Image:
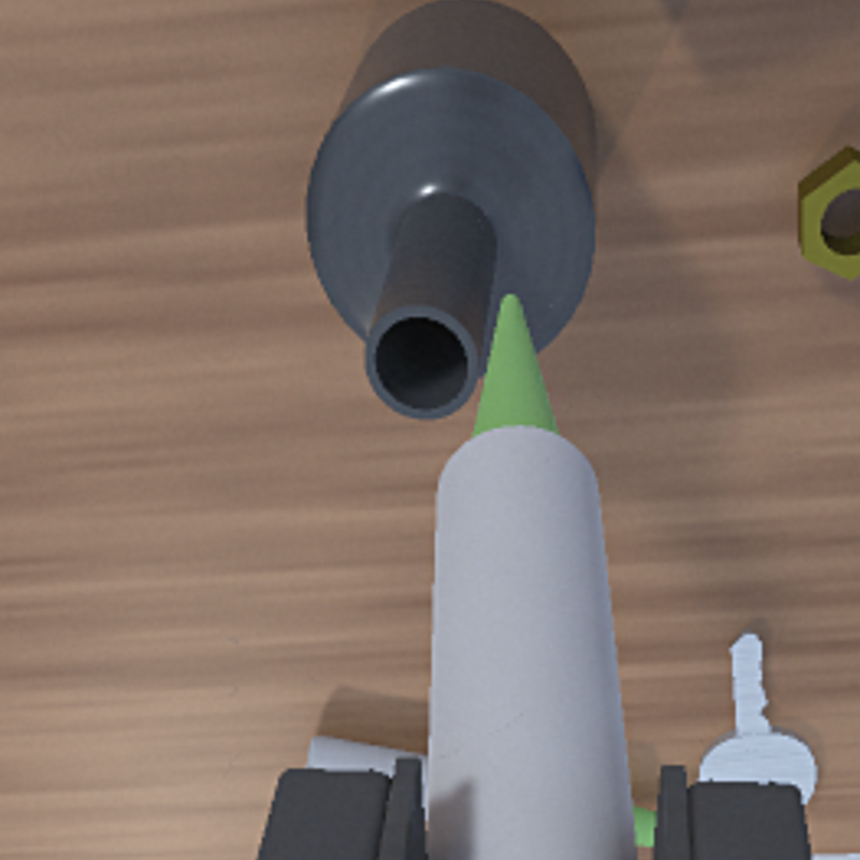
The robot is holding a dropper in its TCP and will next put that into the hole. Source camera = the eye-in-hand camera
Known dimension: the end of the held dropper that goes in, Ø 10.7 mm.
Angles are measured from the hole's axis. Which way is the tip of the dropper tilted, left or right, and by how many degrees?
Left, 5 degrees
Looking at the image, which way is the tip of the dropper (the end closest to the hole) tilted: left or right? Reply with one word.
left
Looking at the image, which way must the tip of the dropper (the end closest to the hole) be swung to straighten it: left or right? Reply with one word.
right
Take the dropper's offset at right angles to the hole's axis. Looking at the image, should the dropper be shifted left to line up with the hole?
Yes
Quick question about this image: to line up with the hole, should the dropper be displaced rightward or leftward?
It should be displaced leftward.
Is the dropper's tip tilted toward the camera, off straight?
Yes.
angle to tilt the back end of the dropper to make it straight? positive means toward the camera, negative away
+4°
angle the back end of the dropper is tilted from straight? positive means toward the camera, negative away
-4°
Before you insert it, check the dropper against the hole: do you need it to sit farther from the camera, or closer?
Farther
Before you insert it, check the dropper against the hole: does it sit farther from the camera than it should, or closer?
Closer
